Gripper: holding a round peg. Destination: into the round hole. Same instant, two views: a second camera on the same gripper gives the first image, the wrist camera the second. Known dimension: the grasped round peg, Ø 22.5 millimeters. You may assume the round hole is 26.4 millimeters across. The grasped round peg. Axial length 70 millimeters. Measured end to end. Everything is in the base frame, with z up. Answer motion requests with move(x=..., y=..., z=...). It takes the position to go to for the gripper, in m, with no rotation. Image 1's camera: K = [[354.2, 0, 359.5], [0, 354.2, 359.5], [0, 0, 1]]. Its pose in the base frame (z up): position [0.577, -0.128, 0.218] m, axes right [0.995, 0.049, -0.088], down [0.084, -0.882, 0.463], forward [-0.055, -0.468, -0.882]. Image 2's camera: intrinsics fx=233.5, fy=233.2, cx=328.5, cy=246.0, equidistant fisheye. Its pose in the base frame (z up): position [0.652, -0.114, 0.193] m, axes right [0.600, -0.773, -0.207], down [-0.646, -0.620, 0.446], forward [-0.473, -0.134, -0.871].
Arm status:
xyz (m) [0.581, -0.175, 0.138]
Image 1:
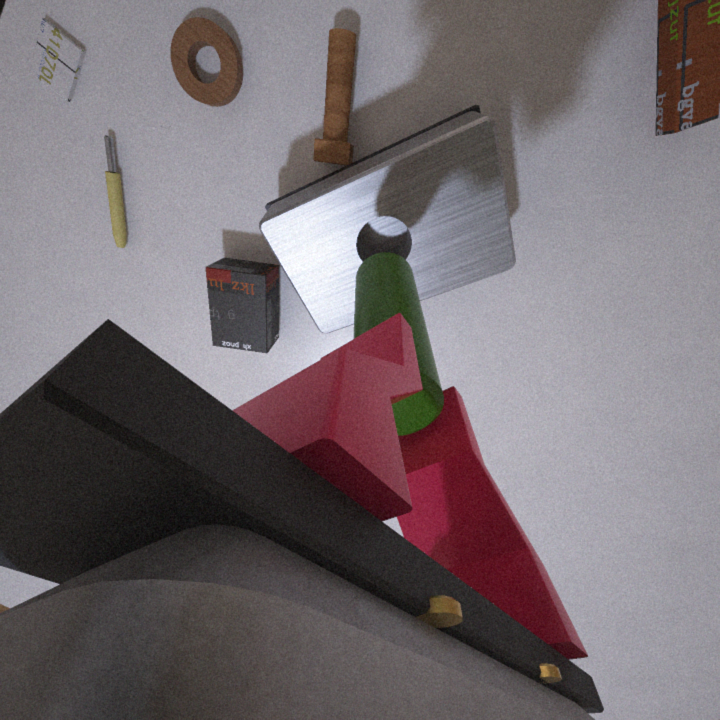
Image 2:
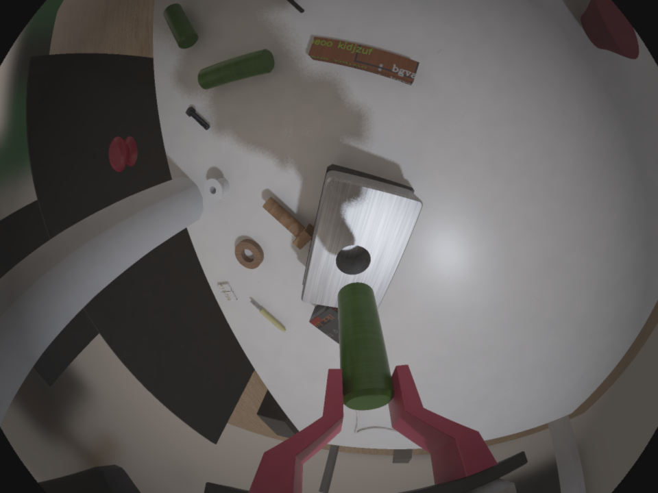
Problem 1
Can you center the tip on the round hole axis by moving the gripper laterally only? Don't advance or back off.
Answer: move(x=0.583, y=-0.176, z=0.138)
